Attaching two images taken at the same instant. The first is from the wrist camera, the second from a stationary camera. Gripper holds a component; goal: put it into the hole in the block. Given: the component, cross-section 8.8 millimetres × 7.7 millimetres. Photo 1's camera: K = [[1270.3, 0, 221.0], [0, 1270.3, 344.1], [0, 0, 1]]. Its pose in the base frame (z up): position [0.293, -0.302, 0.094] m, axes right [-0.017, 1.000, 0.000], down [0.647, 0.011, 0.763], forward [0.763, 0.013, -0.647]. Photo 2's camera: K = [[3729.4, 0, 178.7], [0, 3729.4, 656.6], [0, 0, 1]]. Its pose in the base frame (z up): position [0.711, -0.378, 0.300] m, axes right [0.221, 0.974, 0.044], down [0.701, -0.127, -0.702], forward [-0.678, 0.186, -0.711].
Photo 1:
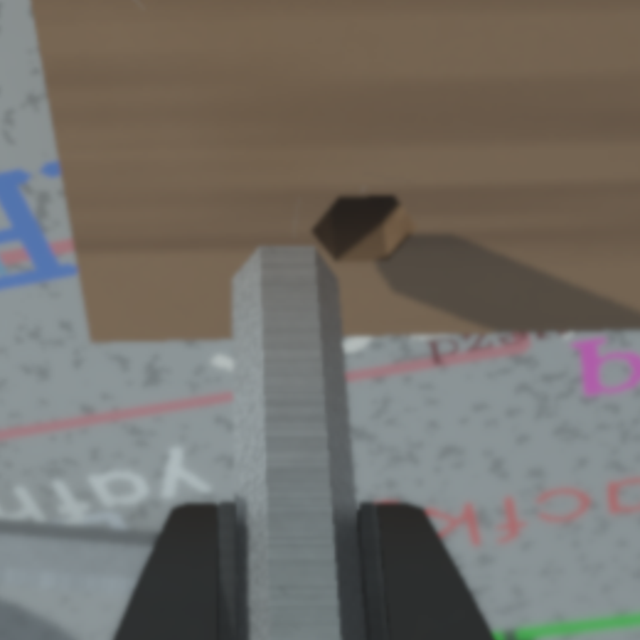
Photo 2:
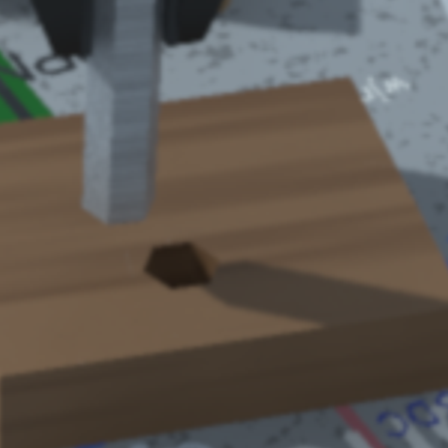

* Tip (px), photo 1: (285, 274)
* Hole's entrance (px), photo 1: (363, 229)
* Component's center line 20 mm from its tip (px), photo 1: (293, 472)
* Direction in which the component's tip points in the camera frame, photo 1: [0.00, -0.76, 0.65]
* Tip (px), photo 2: (118, 206)
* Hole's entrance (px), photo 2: (181, 265)
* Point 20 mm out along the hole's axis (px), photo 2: (188, 132)
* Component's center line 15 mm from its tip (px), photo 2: (122, 104)
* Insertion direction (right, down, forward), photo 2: [-0.04, 0.70, 0.71]
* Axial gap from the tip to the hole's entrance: 8 mm
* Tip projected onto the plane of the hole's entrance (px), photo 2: (116, 258)
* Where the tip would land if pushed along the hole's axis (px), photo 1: (282, 207)

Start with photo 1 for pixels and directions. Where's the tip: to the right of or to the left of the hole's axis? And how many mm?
7 mm left

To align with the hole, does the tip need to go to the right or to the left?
Right

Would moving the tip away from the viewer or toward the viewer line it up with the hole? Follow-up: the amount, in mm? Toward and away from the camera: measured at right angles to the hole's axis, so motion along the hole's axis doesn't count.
3 mm away

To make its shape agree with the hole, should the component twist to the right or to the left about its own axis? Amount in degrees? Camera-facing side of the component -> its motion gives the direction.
2° left

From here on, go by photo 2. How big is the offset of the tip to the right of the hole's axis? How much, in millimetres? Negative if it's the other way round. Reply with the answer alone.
-8

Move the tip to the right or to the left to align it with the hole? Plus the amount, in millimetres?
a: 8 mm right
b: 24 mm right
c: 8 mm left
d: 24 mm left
a
